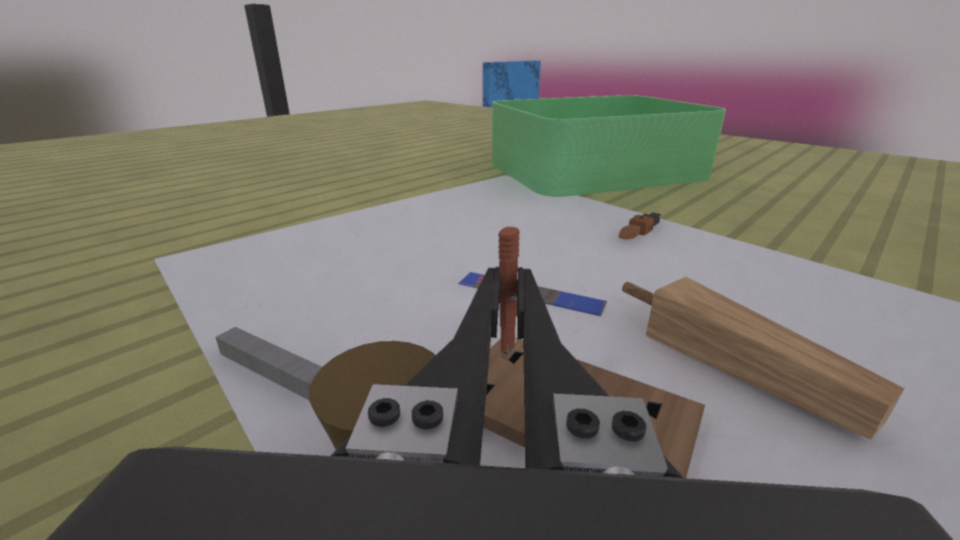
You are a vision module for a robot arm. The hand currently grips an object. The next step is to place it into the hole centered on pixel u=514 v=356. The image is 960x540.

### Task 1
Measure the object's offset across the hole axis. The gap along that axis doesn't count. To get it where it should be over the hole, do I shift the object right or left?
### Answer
right
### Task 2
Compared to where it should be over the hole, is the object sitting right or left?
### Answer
left
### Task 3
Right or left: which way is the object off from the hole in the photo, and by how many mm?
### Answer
Left, 2.6 mm
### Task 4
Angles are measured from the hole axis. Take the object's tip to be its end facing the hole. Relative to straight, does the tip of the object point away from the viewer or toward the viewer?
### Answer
away
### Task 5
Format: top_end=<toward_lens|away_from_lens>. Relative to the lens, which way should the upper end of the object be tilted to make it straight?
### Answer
top_end=away_from_lens
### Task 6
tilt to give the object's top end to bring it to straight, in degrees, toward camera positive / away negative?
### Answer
-2°
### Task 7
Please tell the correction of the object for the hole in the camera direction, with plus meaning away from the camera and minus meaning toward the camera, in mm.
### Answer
+9.0 mm
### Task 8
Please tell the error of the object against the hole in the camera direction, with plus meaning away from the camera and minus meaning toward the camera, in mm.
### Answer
-9.0 mm
